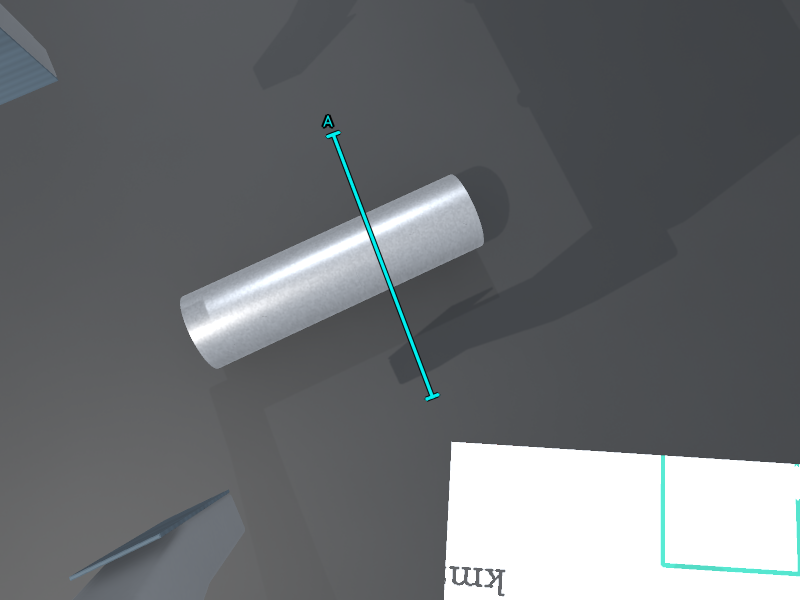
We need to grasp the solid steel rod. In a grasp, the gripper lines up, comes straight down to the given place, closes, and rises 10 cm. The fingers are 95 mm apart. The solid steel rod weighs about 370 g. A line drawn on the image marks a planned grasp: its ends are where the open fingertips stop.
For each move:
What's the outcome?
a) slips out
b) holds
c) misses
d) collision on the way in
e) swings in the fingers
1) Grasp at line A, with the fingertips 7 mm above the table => b
